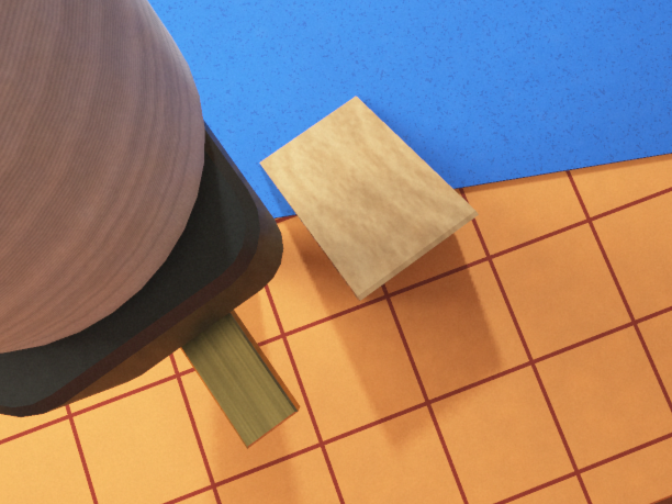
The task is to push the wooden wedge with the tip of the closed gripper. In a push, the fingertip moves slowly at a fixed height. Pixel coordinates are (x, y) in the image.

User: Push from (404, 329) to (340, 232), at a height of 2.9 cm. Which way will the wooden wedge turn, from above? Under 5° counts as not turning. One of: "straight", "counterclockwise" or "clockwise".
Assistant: clockwise
